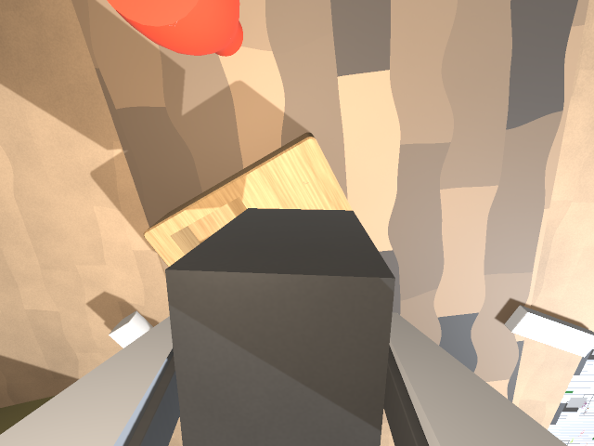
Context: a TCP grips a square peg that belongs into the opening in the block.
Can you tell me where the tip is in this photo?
[299, 259]
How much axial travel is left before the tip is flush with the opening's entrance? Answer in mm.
28.0 mm
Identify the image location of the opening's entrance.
[227, 250]
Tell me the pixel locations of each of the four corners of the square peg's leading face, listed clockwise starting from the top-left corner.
[248, 208], [352, 210], [347, 307], [250, 302]
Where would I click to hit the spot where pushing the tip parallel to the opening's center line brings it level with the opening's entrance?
[298, 228]
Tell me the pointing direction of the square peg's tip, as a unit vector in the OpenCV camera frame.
[0.07, -0.22, 0.97]
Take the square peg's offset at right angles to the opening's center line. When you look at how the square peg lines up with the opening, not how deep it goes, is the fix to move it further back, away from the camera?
Yes
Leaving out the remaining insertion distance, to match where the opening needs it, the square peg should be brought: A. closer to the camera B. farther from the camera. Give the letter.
B
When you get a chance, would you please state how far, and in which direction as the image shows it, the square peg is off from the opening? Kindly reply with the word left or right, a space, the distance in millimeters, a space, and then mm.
right 28.0 mm
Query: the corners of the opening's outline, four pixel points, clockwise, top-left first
[170, 235], [239, 196], [282, 263], [217, 296]
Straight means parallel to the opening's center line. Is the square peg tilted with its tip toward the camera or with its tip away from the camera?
It's tilted 6.8° with its tip away from the camera.
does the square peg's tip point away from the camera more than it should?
yes
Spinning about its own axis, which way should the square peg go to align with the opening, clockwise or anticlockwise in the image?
It should go anticlockwise.
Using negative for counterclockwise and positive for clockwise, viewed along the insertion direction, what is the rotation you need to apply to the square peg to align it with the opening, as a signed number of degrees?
-29.4°
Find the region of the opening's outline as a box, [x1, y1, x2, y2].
[170, 196, 282, 296]
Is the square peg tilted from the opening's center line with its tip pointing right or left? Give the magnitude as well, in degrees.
6.3 degrees right
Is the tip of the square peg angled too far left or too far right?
Too far right
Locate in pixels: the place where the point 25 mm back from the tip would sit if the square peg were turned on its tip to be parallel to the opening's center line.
[300, 303]
